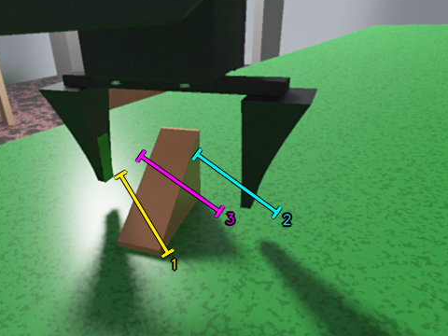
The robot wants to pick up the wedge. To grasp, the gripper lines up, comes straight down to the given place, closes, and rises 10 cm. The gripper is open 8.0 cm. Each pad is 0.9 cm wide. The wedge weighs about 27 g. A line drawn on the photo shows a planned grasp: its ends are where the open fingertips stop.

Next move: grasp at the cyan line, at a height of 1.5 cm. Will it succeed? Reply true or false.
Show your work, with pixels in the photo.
Open fingertips: (196, 154) and (276, 212)
Way in: clear.
Between the pads: nothing. They close 0.6 cm to the side of it.
Answer: false
